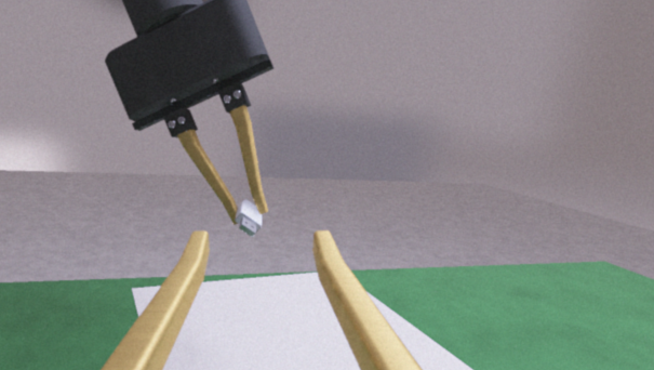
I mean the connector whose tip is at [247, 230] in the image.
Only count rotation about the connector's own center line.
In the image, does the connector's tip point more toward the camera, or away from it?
Toward
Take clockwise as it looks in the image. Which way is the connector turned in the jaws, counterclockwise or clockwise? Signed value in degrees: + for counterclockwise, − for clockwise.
29.0
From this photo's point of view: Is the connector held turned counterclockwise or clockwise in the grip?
Counterclockwise
